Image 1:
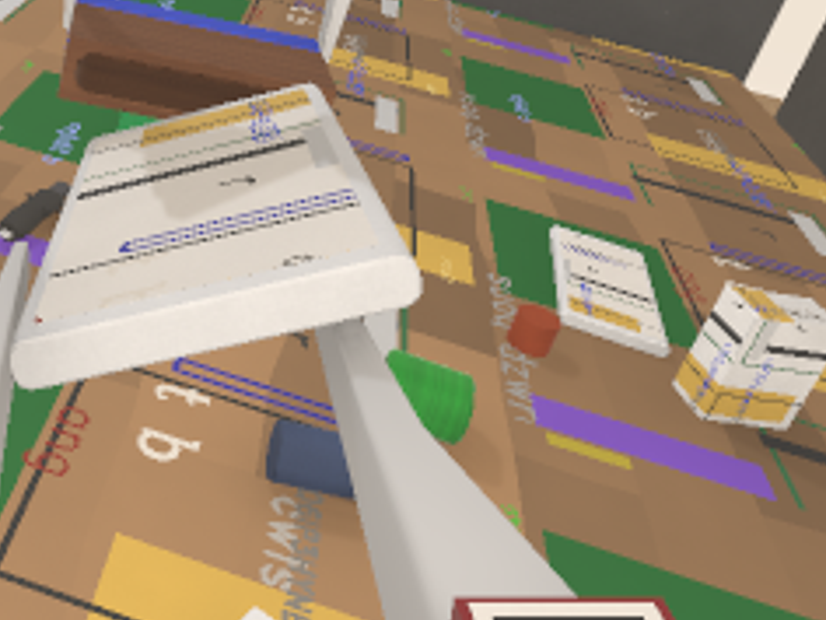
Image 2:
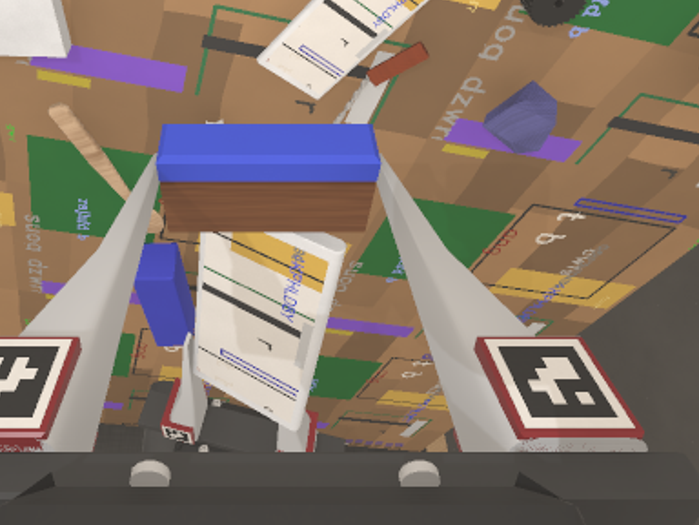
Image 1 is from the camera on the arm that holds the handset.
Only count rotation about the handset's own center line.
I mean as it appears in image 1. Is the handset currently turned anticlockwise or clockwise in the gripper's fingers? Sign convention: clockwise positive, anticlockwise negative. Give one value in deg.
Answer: -15
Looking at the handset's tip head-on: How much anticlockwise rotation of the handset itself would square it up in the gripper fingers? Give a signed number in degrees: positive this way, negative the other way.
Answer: +15
